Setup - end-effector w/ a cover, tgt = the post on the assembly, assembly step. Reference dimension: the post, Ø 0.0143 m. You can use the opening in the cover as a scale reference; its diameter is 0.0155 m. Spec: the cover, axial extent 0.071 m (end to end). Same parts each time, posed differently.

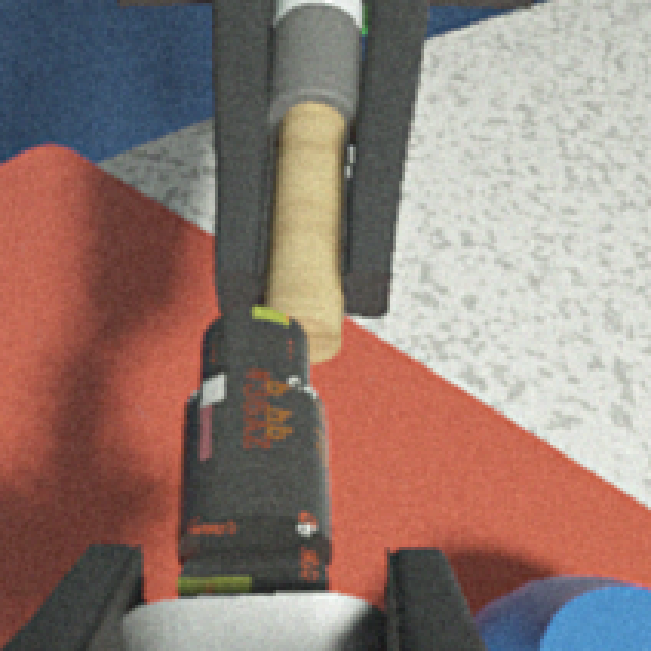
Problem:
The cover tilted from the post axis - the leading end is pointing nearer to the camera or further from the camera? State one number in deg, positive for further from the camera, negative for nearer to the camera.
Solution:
5

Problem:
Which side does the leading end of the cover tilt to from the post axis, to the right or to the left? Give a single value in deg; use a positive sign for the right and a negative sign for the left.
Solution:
-3

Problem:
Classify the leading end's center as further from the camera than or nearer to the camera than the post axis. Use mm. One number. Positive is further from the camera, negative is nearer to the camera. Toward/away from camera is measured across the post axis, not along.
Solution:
-6.4

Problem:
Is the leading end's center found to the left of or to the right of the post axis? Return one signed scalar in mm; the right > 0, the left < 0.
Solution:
-8.1

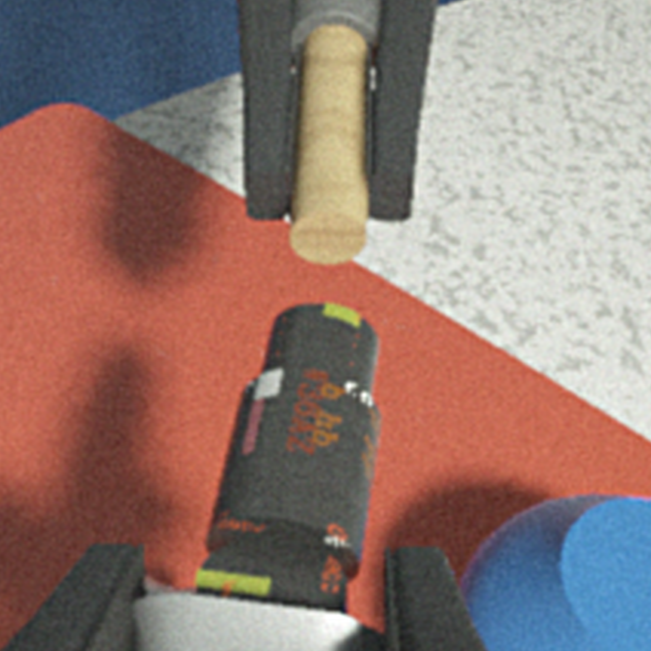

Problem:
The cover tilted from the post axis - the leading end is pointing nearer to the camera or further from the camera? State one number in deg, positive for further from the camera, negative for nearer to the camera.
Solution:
2

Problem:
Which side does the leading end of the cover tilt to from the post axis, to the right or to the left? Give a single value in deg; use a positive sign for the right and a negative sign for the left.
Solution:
8

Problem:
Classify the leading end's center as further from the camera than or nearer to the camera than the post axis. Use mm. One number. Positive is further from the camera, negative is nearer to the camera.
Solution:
-2.2

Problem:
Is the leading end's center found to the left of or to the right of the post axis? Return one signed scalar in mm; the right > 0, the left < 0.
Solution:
-0.1

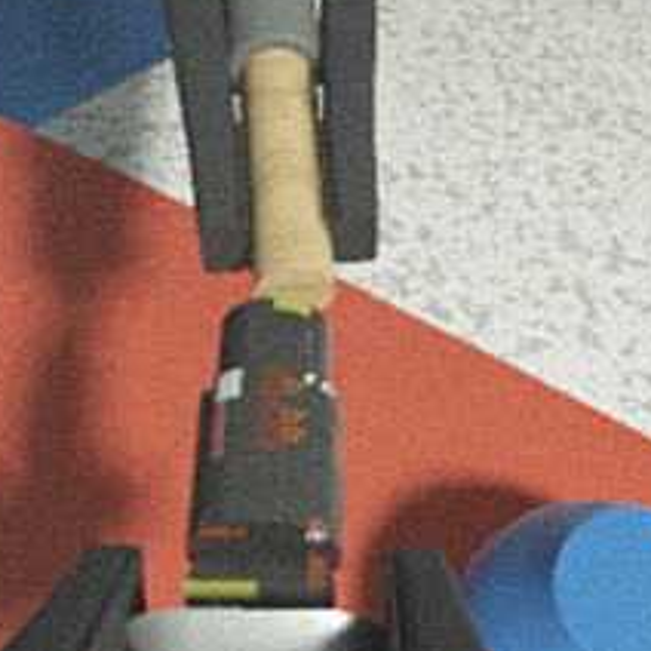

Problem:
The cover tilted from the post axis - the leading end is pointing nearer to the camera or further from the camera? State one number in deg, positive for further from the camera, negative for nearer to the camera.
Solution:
3

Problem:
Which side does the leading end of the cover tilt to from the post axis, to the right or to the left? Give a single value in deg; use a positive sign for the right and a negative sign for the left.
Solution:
6

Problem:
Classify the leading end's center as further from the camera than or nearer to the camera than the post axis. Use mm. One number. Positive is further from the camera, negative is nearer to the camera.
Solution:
-2.9

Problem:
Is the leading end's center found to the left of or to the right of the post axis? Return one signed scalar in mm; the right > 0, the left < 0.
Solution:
-3.8

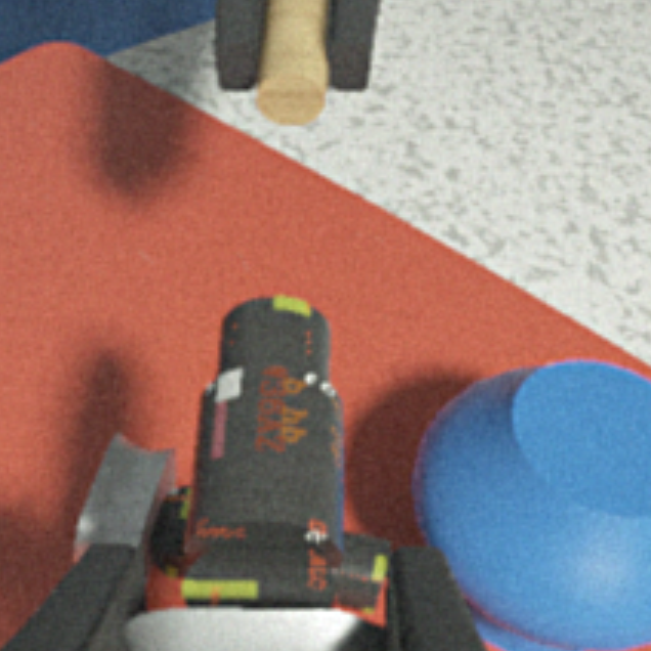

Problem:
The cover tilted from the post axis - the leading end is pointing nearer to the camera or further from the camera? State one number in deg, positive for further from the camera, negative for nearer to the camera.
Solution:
0

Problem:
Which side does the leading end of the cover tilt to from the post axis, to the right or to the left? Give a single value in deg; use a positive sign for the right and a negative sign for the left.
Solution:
0

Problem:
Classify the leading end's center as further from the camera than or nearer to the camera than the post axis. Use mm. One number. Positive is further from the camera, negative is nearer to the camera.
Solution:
0.0

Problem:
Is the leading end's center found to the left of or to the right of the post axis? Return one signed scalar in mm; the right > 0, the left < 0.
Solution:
0.0

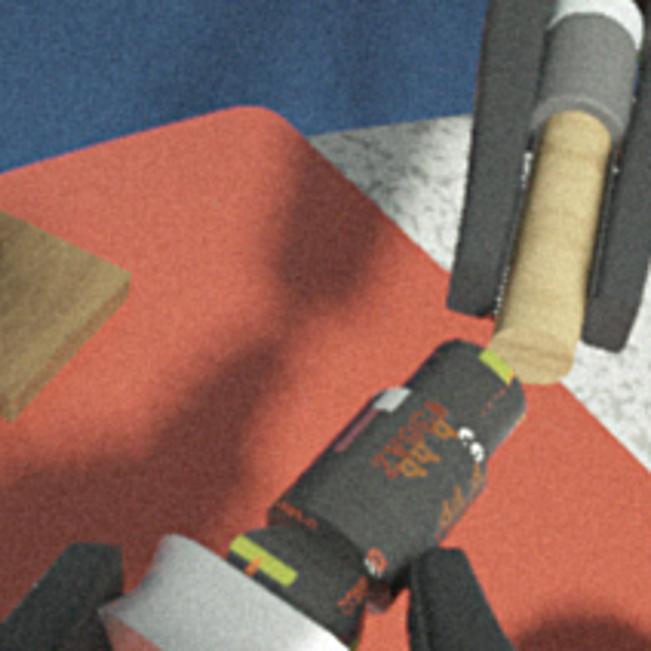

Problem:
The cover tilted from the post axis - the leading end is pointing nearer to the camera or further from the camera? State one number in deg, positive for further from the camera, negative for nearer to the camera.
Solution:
1

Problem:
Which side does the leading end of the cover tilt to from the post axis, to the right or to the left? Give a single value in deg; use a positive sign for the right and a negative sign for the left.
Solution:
21

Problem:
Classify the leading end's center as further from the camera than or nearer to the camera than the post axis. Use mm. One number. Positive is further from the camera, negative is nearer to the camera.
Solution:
5.4

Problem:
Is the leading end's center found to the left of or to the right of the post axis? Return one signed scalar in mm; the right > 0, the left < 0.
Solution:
-7.3

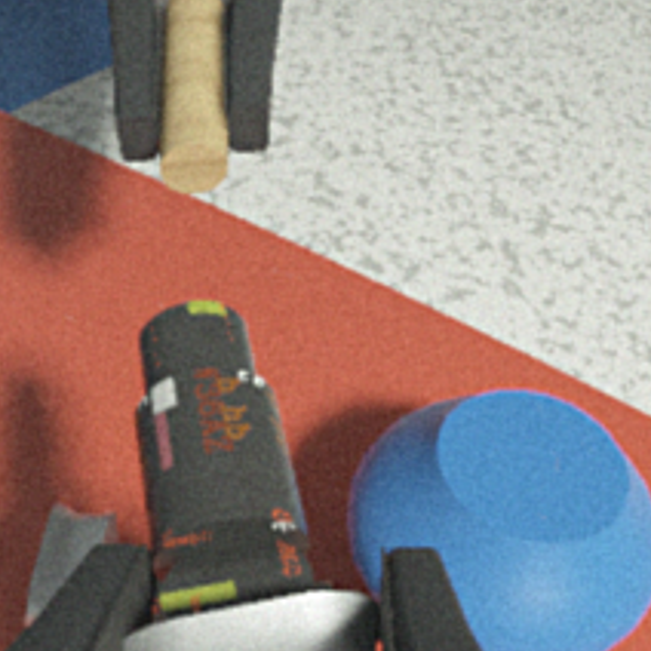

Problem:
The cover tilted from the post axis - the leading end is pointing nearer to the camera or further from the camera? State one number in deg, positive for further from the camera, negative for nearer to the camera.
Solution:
1

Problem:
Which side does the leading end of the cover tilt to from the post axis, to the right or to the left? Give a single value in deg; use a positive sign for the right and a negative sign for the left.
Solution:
-7

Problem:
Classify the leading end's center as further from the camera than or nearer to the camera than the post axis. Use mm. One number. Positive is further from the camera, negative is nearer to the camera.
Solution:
-10.9

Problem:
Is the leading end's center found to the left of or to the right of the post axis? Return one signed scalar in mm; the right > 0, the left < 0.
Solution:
-0.8
